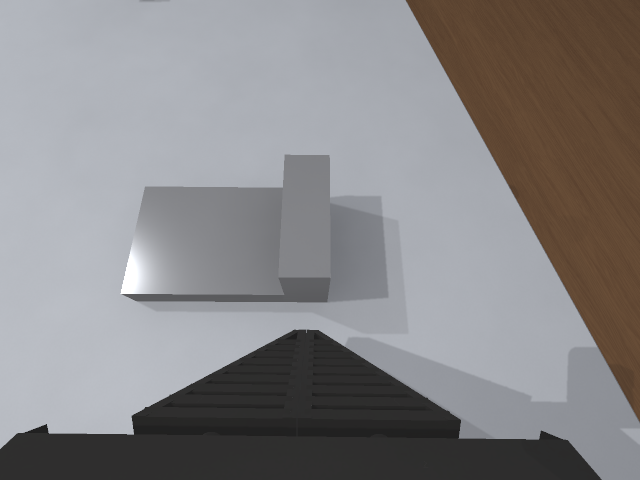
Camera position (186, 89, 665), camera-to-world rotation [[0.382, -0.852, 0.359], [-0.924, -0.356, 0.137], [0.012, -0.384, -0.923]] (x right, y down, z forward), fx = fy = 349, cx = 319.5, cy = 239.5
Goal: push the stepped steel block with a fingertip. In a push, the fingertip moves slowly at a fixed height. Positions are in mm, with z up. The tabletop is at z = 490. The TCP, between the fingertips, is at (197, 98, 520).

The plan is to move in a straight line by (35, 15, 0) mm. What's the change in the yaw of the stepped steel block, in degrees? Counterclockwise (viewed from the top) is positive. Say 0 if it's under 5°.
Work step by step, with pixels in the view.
The push goes from (306, 347) to (306, 256).
In the view, it goes mostly up.
The center of mass is at (253, 238). Projected to the push's height, it's at (247, 224).
The push's line passes right of the center of mass.
Pushing up, right of the center of mass, turns it counterclockwise.
Answer: 15
